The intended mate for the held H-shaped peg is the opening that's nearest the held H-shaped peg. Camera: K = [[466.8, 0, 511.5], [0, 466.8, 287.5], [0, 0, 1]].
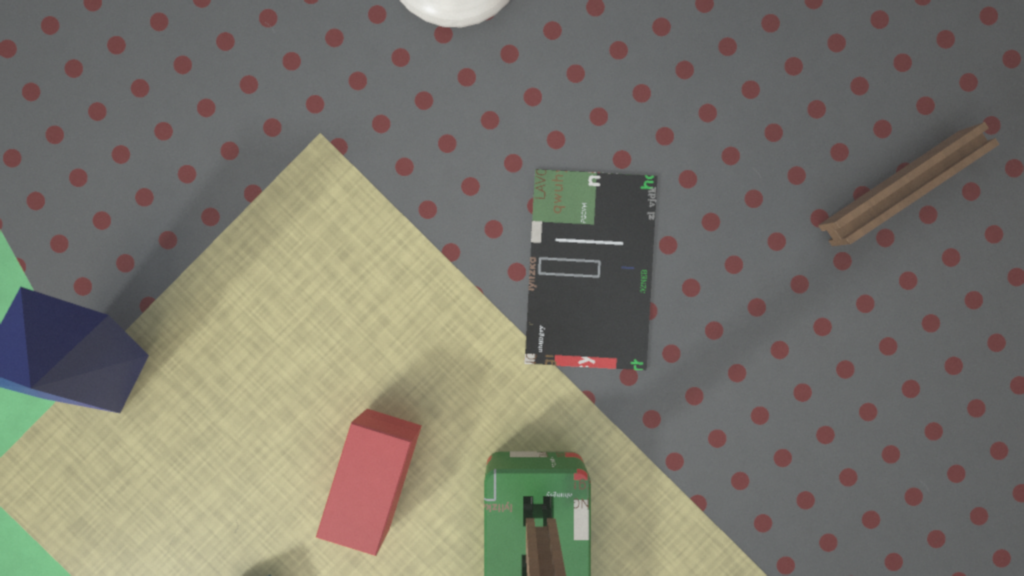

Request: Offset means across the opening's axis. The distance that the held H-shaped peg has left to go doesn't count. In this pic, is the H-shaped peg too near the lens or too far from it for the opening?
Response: Too far
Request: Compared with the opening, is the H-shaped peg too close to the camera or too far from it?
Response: Too far
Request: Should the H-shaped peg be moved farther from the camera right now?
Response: No
